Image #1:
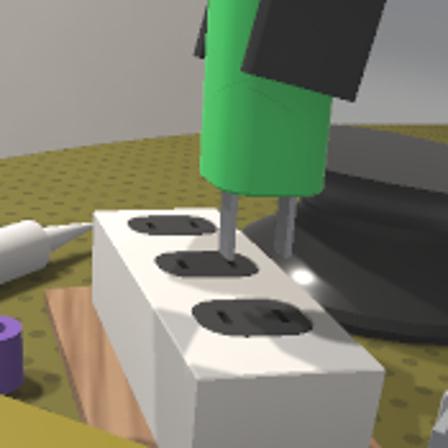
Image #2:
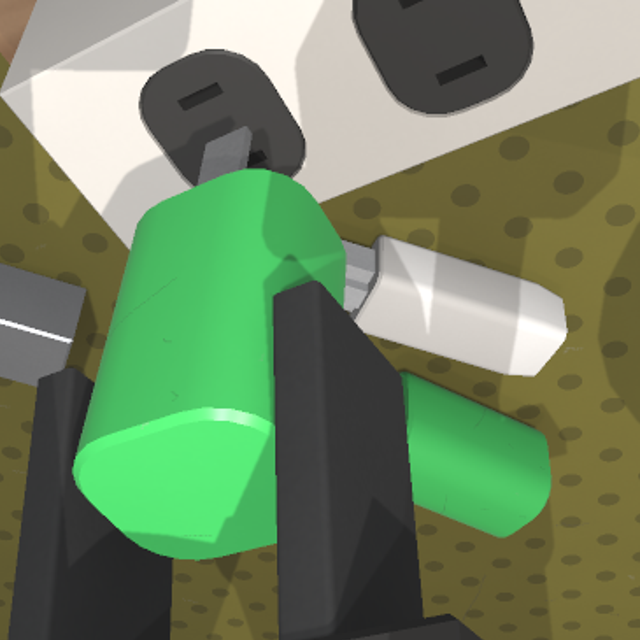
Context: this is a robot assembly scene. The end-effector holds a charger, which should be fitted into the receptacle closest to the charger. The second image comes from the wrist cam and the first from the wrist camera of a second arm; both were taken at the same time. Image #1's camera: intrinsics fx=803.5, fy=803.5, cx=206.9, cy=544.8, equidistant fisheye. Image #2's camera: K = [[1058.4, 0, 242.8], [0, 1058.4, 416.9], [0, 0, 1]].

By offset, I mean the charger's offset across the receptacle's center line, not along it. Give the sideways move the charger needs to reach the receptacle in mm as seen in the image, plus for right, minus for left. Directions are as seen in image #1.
+1 mm
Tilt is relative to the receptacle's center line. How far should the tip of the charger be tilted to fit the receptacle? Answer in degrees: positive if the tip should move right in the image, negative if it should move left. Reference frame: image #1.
-2°
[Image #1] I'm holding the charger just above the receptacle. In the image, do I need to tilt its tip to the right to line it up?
No
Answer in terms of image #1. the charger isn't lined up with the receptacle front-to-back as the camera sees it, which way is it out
back, away from the camera
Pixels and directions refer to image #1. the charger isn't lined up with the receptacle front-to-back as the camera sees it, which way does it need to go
forward, toward the camera
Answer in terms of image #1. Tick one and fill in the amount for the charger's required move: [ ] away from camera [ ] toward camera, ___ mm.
Toward camera, 6 mm
